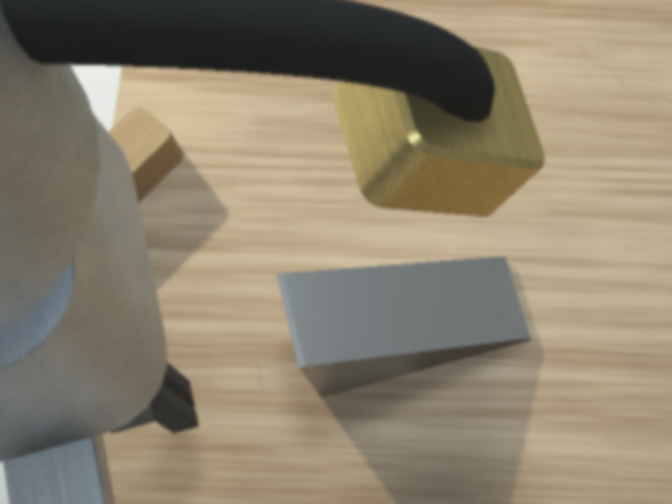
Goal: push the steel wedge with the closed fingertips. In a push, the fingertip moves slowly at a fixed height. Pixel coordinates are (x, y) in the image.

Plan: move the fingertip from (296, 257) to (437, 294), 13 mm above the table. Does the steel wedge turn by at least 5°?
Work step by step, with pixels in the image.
In the image, it goes mostly right.
The center of mass is at (381, 323).
The push's line passes above the center of mass.
Pushing right, above the center of mass, turns it clockwise.
Answer: Yes.
